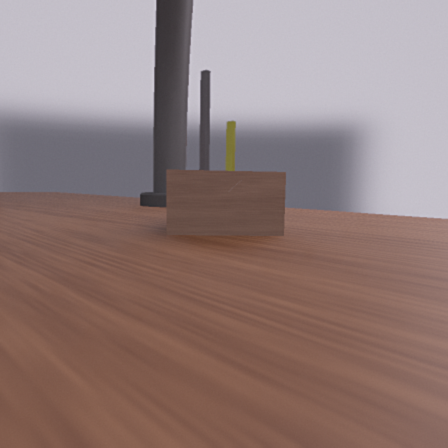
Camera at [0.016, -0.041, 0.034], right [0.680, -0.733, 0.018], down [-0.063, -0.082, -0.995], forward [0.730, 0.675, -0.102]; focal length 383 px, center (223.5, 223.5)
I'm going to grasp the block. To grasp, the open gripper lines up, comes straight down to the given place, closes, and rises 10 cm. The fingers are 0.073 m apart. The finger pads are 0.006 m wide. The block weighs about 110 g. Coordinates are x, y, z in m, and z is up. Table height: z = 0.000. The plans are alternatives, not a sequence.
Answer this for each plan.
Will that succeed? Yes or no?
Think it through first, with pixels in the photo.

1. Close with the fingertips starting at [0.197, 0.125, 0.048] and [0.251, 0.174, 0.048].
Open fingertips: [226, 162] and [226, 167]
Their height above the table: 0.048 m
Way in: clear.
Between the pads: nothing. They close 0.005 m short of it.
Answer: No

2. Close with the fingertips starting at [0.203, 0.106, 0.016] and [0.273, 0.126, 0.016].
Open fingertips: [255, 213] and [290, 208]
Their height above the table: 0.016 m
Way in: clear.
The fingers overlap it by 0.027 m from their tips.
They meet a corner or a slope.
That's too steep for friction to hold.
Answer: No

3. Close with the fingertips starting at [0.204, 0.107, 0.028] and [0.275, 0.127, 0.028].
Open fingertips: [256, 194] and [291, 192]
Their height above the table: 0.028 m
Way in: clear.
The fingers overlap it by 0.015 m from their tips.
They meet a corner or a slope.
That's too steep for friction to hold.
Answer: No

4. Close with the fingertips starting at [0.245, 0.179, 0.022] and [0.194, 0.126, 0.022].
Open fingertips: [217, 198] and [221, 203]
Their height above the table: 0.022 m
Way in: clear.
The fingers overlap it by 0.021 m from their tips.
Width at the pads: 0.051 m
Once gripped, the pads press on it head-on.
Weight: about 110 g
Center of mass: [223, 201], 0.003 m horizontally from the middle of where it's gripped
The pads can hold that.
Answer: Yes

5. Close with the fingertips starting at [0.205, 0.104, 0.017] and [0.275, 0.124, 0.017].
Open fingertips: [259, 213] and [293, 207]
Their height above the table: 0.017 m
Way in: clear.
The fingers overlap it by 0.026 m from their tips.
They meet a corner or a slope.
That's too steep for friction to hold.
Answer: No

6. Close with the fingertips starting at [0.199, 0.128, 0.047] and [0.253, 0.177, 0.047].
Open fingertips: [226, 164] and [226, 169]
Their height above the table: 0.047 m
Way in: clear.
Between the pads: nothing. They close 0.004 m short of it.
Answer: No

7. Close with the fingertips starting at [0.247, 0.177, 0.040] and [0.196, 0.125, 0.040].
Open fingertips: [221, 176] and [225, 174]
Their height above the table: 0.040 m
Way in: clear.
The fingers overlap it by 0.003 m from their tips.
Width at the pads: 0.051 m
Once gripped, the pads press on it head-on.
Weight: about 110 g
Center of mass: [223, 201], 0.001 m horizontally from the middle of where it's gripped
The pads can hold that.
Answer: Yes

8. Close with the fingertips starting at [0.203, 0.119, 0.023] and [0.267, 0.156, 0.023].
Open fingertips: [239, 202] and [255, 198]
Their height above the table: 0.023 m
Way in: clear.
The fingers overlap it by 0.020 m from their tips.
Width at the pads: 0.055 m
Once gripped, the pads press on it about 15° from head-on.
Weight: about 110 g
Center of mass: [223, 201], 0.018 m horizontally from the middle of where it's gripped
The pads can hold that.
Answer: Yes
